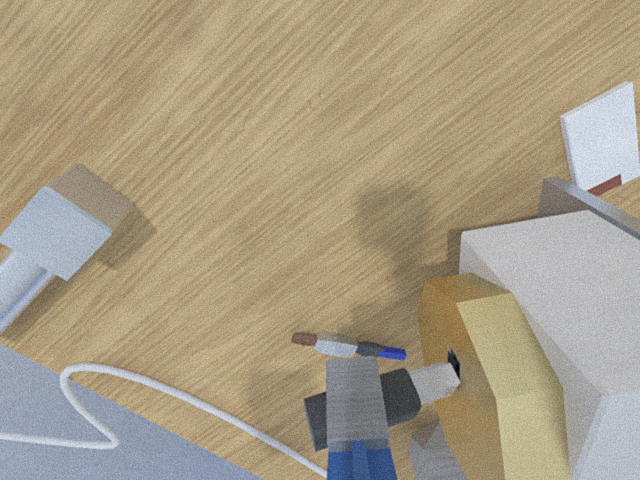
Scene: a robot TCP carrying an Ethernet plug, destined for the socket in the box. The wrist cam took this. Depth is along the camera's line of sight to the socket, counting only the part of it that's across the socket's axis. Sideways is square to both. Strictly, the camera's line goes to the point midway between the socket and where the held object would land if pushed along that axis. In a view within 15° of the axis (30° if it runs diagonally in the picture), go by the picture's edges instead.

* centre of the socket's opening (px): [454, 368]
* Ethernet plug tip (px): [451, 379]
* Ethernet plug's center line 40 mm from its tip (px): [335, 416]
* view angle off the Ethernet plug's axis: 67 degrees
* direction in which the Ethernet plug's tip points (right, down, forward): [0.96, -0.22, 0.20]
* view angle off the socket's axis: 73 degrees
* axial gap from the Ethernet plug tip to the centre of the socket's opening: 1.4 mm
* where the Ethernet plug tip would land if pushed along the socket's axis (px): [455, 378]
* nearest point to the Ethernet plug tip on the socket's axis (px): [450, 369]
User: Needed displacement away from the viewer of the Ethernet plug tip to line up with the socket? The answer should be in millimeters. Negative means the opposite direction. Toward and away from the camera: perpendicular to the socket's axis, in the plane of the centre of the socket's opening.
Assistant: -2.8
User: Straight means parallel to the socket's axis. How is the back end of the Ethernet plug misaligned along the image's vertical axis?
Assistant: Tilted down
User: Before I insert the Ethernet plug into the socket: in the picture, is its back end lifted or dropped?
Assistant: Dropped
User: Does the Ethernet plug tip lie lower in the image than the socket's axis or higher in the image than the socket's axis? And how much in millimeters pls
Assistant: lower, 2.9 mm
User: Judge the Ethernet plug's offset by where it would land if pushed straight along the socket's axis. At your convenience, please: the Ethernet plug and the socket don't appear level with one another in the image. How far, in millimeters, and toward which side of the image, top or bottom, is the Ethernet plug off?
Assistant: Toward the bottom, 2.9 mm
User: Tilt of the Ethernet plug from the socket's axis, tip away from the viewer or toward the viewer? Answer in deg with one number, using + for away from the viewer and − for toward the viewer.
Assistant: 7
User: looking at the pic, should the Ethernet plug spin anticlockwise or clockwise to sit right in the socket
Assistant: anticlockwise
